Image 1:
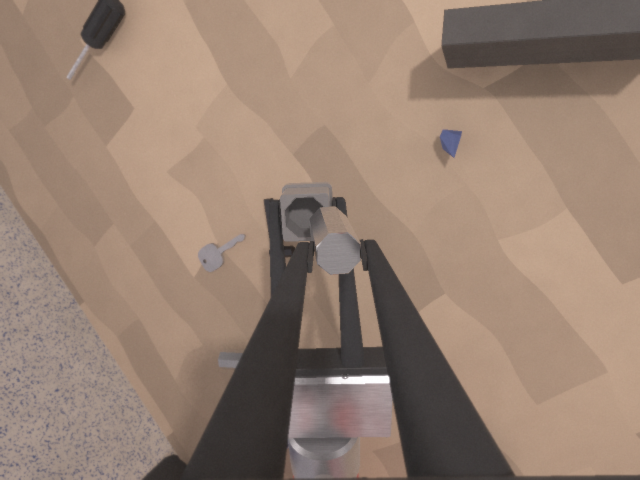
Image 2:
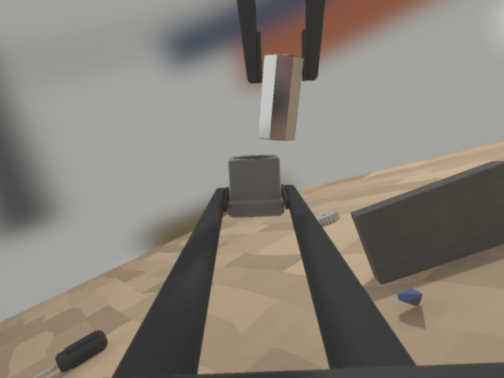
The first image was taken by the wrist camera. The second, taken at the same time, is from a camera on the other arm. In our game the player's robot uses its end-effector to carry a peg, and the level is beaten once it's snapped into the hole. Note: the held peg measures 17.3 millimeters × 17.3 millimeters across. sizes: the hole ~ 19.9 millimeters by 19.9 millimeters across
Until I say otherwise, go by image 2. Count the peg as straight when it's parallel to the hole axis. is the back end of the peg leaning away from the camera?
no

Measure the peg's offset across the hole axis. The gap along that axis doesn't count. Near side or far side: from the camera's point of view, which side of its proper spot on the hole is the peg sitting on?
Near side

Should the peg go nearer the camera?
No

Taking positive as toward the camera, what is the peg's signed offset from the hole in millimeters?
+1 mm

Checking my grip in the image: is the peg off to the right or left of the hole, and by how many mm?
Right, 11 mm

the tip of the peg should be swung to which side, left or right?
right

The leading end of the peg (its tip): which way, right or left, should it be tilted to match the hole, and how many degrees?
Right, 7°
